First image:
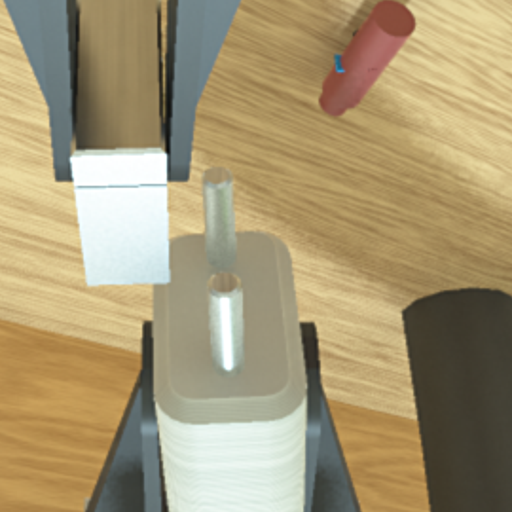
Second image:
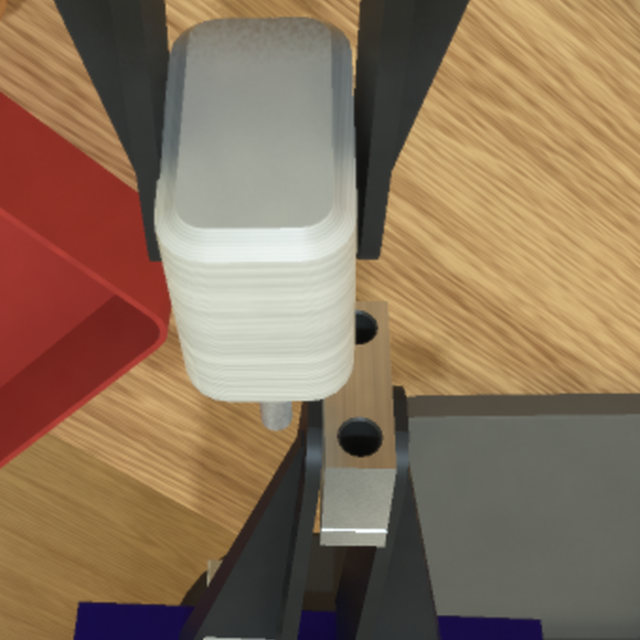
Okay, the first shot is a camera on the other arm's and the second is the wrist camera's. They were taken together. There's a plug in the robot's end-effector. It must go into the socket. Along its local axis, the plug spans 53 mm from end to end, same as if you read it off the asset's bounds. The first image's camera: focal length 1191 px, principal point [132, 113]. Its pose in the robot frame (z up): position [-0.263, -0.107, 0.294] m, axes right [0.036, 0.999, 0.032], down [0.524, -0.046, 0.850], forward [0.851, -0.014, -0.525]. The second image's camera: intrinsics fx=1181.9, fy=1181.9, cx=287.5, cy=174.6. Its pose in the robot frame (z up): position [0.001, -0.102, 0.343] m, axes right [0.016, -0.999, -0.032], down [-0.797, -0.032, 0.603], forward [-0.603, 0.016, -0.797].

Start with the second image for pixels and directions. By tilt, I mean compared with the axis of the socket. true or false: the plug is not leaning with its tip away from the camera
false
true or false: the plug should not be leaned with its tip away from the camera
true
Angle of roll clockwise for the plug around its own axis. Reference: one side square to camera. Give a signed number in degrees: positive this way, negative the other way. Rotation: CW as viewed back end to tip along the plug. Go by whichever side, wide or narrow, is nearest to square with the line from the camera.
5
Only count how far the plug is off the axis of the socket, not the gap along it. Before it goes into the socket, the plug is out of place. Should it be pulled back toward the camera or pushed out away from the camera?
Pushed out
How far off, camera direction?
1.6 mm too close to the camera.
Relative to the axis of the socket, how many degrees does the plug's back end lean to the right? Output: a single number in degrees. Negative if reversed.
-2
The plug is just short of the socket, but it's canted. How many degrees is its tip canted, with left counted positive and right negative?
-2°
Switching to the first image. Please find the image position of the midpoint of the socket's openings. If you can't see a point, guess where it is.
[127, 189]
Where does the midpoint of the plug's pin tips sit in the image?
[220, 226]
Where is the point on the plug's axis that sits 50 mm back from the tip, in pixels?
[231, 436]
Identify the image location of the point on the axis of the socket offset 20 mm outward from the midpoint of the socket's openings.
[134, 277]
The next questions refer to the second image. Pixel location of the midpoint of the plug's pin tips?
[277, 356]
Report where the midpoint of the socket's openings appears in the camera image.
[358, 379]
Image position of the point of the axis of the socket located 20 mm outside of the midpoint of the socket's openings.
[366, 298]
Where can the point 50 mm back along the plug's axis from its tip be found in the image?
[258, 135]
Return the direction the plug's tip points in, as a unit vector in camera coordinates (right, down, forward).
[0.04, 0.60, 0.80]
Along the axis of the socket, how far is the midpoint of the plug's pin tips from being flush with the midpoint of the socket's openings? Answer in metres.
0.0073 m
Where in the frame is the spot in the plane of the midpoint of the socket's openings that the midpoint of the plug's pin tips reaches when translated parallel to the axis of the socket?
[277, 384]
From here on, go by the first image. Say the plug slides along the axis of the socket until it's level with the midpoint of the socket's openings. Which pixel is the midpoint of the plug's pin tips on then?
[221, 192]
